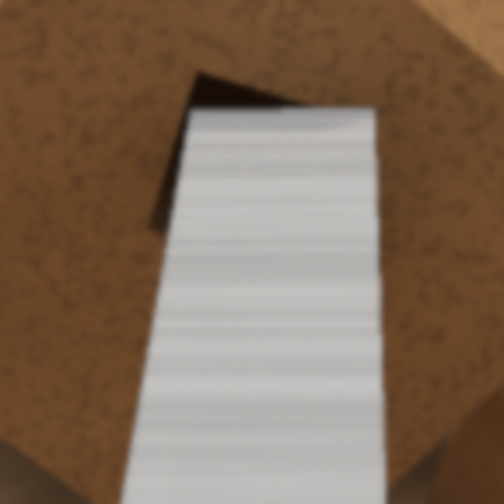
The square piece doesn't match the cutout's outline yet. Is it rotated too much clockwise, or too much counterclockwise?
It's rotated too much counterclockwise.

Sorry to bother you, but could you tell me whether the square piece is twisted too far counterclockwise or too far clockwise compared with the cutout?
Counterclockwise

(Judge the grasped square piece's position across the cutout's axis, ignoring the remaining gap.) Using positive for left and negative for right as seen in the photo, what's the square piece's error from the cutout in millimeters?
-2.5 mm

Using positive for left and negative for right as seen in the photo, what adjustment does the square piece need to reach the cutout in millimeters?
+2.5 mm
